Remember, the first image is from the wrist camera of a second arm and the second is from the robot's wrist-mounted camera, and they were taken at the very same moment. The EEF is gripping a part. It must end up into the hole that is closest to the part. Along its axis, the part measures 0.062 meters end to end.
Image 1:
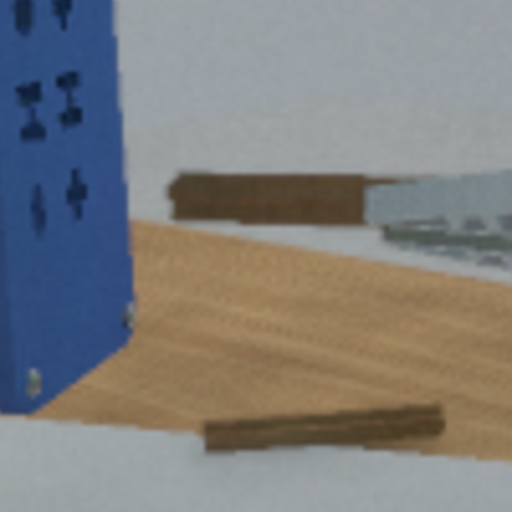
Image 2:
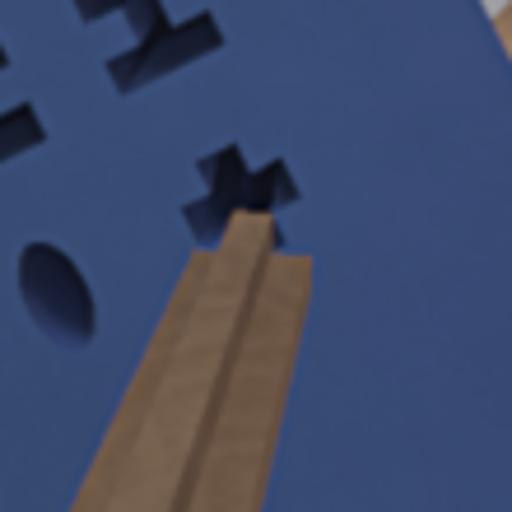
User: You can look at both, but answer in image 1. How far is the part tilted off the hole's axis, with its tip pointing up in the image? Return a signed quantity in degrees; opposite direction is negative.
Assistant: 1

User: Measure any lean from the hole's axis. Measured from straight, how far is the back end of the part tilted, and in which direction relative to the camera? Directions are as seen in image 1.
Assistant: 5°, toward the camera

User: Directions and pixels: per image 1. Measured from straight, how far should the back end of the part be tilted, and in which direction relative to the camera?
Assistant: 5°, away from the camera

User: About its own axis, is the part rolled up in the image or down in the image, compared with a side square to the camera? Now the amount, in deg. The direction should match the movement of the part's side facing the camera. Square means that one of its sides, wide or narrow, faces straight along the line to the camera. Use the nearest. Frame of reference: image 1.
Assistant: Unclear from this view: probably between 31° up and 20° down. I'd look again from closer, or from another side.

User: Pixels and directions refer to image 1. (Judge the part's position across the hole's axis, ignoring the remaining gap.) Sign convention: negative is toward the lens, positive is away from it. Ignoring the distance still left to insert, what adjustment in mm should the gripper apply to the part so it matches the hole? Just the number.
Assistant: -1.8

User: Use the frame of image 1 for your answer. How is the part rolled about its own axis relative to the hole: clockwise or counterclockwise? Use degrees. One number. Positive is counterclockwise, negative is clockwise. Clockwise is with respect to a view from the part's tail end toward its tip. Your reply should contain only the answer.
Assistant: -28
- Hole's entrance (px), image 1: [76, 194]
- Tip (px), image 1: [176, 197]
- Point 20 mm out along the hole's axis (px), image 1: [183, 195]
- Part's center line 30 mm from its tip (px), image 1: [343, 201]
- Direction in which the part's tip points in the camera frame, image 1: [-0.85, 0.02, 0.52]
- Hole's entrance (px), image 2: [241, 203]
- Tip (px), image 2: [252, 271]
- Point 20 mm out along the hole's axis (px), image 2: [224, 284]
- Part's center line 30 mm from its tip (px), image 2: [176, 490]
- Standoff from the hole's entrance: 18.0 mm
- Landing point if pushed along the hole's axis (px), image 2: [263, 200]
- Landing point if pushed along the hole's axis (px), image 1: [80, 196]

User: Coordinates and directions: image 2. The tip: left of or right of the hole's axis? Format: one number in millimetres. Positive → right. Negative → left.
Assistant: 1.7

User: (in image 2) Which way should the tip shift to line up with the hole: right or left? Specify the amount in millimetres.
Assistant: Left, 1.7 mm

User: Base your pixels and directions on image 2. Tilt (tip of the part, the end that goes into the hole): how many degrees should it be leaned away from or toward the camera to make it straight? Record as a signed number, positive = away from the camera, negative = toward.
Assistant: 3°

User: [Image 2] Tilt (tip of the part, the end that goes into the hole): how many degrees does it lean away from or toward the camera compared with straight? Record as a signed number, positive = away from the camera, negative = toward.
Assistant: -3°
